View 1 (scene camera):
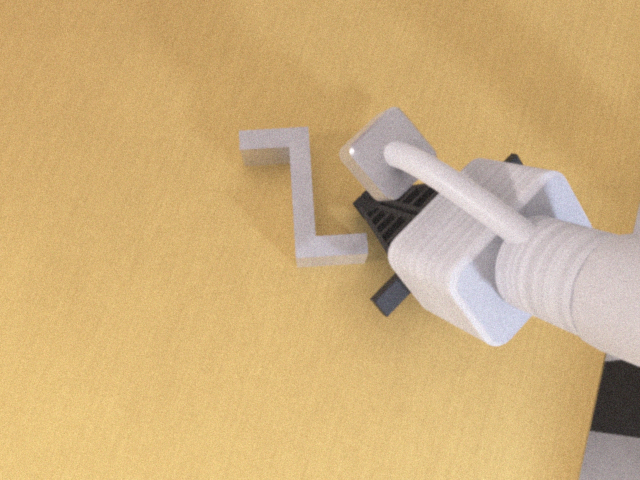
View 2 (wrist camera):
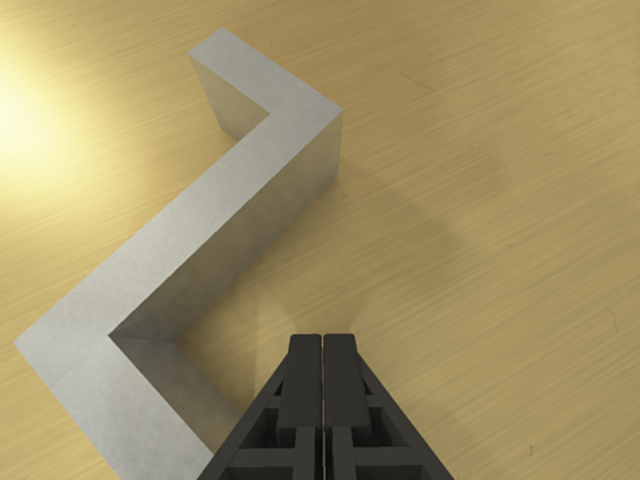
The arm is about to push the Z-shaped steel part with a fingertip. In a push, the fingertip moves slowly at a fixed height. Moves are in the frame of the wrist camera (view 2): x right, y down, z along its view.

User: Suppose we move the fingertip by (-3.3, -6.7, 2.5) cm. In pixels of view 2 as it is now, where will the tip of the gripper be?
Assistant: (225, 136)

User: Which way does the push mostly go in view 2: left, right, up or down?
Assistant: up

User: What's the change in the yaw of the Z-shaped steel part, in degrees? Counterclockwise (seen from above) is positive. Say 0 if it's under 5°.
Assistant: 19

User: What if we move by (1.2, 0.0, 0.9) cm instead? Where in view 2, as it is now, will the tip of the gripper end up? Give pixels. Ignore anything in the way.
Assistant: (364, 348)
